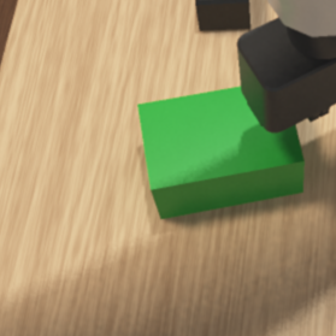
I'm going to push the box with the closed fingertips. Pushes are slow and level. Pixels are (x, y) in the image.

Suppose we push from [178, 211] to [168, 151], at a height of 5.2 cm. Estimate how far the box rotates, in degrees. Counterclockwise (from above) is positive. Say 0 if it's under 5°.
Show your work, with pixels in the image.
In the image, it goes mostly up.
The center of mass is at [222, 149]. Projected to the push's height, it's at [220, 136].
The push's line passes left of the center of mass.
Pushing up, left of the center of mass, turns it clockwise.
Answer: -25
